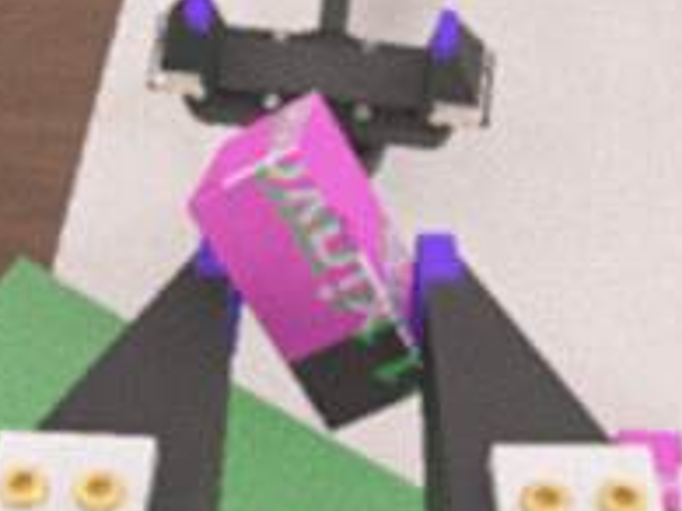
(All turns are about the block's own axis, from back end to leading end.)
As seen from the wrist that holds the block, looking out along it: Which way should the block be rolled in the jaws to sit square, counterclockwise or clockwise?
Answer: Clockwise
